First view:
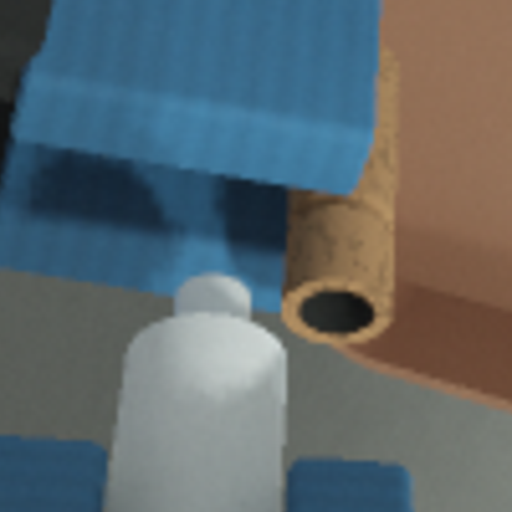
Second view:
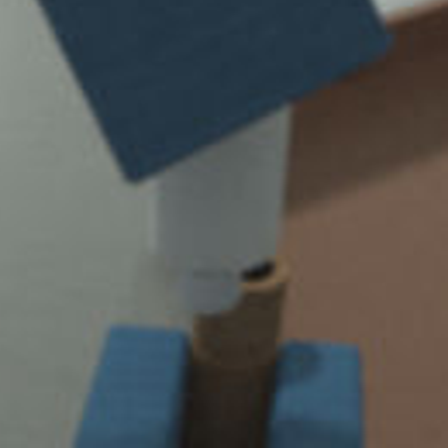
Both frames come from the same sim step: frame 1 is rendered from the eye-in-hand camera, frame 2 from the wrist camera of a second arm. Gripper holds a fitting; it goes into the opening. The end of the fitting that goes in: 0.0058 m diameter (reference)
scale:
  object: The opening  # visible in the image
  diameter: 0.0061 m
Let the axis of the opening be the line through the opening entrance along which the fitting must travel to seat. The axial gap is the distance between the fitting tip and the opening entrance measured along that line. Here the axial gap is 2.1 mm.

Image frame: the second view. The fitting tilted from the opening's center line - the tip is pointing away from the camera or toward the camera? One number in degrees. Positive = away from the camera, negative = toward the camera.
0

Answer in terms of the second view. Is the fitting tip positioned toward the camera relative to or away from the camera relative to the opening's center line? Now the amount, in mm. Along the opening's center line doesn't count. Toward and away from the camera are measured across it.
10 mm toward

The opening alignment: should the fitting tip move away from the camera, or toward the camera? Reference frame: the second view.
away

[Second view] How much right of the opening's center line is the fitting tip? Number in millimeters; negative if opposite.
-3
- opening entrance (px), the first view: (336, 312)
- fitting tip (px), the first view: (213, 297)
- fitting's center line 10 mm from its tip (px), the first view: (200, 426)
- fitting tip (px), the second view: (208, 297)
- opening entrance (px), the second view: (245, 266)
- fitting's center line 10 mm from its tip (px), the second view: (217, 188)
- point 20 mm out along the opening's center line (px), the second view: (270, 67)
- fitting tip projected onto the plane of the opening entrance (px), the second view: (205, 320)
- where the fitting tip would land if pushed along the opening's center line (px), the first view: (216, 270)

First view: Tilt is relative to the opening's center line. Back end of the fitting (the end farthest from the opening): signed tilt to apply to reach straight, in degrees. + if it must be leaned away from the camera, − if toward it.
2°

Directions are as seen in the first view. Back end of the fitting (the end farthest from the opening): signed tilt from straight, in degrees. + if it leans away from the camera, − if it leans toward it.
-2°
